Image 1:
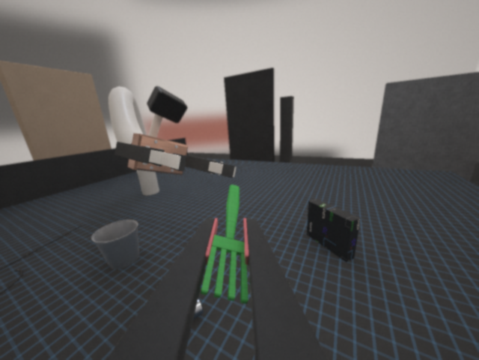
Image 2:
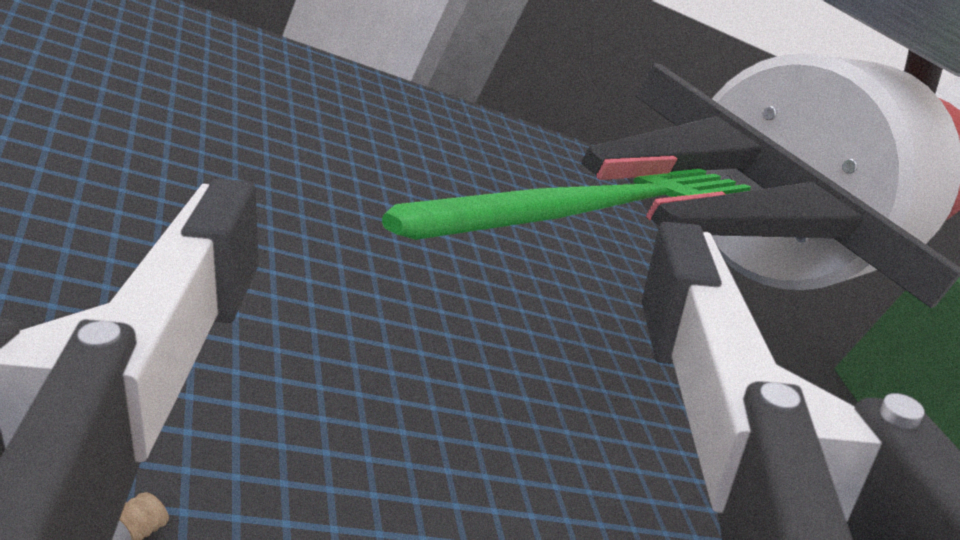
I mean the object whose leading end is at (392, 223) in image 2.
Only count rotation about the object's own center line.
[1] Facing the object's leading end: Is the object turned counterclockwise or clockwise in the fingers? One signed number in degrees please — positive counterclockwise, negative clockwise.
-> 16
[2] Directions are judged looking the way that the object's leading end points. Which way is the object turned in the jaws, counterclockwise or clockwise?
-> clockwise
